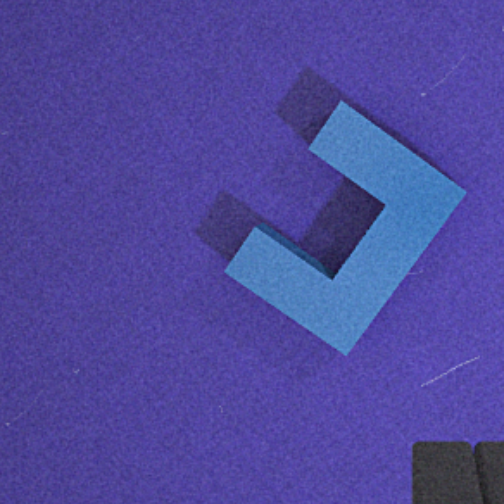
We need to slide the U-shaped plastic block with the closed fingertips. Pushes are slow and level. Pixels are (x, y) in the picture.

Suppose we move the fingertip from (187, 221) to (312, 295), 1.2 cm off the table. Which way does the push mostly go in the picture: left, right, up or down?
right

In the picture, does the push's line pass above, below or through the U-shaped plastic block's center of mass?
Below it

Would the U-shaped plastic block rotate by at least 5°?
Yes.
